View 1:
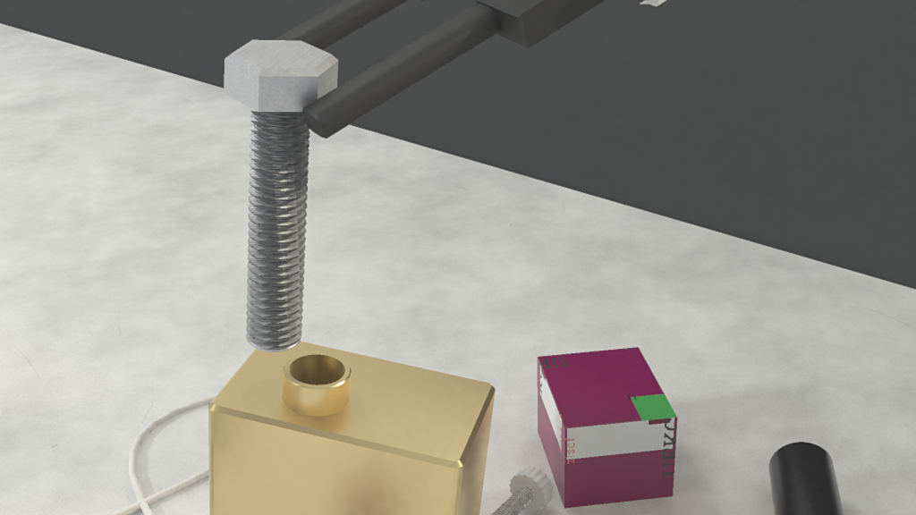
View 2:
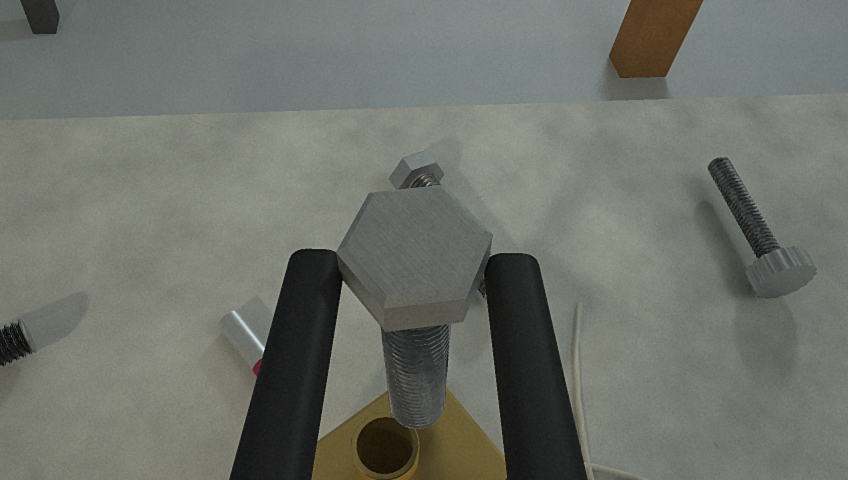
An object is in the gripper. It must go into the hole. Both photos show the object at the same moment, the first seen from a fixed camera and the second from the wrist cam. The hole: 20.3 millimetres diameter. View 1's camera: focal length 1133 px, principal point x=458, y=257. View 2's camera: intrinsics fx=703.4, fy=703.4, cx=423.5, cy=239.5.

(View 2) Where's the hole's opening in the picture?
x=384, y=444

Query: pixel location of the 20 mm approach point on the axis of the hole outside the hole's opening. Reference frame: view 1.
x=319, y=322

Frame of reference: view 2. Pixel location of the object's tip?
x=416, y=402

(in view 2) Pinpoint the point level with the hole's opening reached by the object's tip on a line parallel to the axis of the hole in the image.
x=416, y=412

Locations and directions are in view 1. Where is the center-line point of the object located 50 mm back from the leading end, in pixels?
x=277, y=213

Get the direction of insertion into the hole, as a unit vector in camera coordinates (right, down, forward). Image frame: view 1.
[-0.09, 0.89, 0.45]

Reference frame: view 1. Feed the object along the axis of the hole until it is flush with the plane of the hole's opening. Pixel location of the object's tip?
x=273, y=363

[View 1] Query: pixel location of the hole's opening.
x=317, y=369

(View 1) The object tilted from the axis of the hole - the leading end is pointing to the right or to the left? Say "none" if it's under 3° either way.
none

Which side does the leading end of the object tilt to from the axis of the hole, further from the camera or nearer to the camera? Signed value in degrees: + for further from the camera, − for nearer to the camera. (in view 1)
1

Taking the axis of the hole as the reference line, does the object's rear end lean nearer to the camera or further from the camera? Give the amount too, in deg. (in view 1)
nearer, 1°

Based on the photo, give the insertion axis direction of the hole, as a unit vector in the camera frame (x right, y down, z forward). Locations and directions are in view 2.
[-0.02, 0.54, 0.84]

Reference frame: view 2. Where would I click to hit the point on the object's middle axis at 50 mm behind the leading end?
x=416, y=343

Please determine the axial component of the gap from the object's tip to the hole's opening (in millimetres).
10.6 mm

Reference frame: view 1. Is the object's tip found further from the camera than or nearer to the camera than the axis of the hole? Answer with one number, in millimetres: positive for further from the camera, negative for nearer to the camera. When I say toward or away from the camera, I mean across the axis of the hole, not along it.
3.5

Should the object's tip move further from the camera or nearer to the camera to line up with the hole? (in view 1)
nearer

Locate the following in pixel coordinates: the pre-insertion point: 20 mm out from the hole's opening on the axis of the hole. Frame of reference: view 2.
x=383, y=426

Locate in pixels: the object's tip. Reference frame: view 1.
x=273, y=338

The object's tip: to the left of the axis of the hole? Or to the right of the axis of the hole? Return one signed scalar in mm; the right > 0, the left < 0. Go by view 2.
11.7

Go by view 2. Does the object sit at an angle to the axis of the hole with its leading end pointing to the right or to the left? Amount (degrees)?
right, 1°

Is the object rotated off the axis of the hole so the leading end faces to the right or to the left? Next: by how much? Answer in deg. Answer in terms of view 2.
right, 1°
